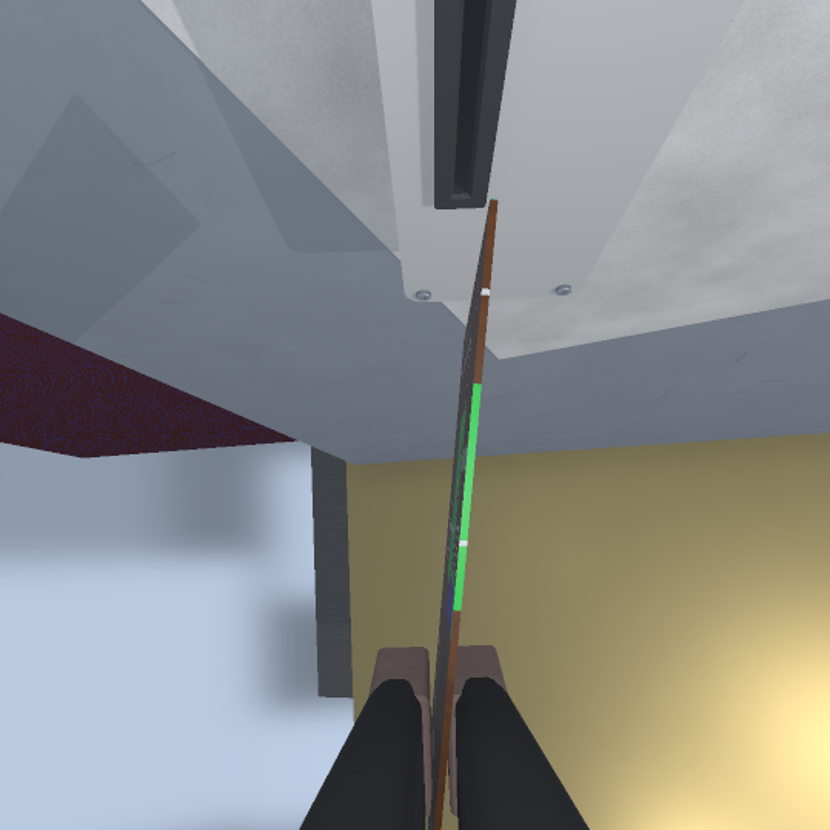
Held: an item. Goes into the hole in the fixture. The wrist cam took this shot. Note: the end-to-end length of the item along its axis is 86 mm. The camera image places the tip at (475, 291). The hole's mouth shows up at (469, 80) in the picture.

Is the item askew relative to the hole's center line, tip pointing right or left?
right

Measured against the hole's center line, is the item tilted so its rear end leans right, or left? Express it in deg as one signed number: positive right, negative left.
-7

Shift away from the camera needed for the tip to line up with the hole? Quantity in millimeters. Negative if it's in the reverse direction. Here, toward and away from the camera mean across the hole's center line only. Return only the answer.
-0.5

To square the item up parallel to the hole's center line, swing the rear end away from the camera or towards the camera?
towards

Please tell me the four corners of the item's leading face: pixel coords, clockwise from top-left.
(488, 204), (496, 205), (468, 337), (464, 337)

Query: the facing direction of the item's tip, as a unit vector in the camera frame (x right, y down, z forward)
[0.08, -0.99, -0.11]

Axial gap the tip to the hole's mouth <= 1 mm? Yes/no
no

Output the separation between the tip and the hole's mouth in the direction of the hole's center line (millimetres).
32.5 mm

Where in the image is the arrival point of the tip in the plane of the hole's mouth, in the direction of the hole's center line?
(469, 82)

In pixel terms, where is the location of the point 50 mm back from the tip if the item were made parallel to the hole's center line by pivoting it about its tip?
(484, 610)
